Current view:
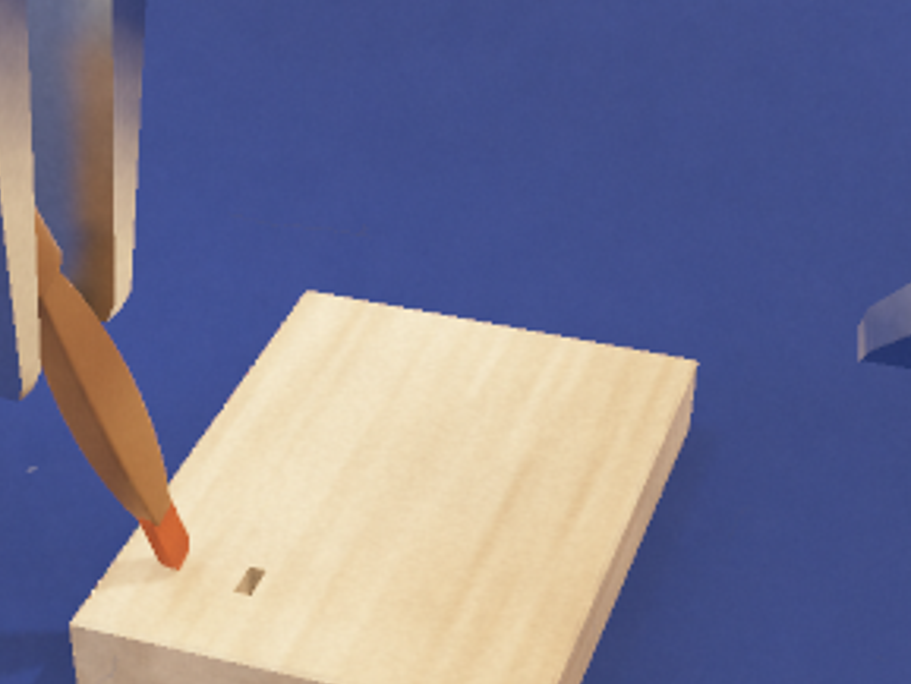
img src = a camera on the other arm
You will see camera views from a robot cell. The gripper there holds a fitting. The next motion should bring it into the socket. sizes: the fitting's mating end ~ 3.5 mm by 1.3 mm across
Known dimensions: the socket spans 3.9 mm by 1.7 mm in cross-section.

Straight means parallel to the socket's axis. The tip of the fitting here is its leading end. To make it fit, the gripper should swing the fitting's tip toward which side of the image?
Left

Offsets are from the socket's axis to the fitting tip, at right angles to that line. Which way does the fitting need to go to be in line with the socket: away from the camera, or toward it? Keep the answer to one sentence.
It needs to go toward the camera.

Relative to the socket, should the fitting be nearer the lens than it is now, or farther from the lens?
Nearer

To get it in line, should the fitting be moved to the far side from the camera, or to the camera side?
To the camera side, 2.9 mm.

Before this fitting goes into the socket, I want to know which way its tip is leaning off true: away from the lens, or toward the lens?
Away from the lens

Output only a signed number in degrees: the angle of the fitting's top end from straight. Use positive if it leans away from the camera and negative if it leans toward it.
-12

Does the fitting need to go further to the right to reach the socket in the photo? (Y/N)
Y
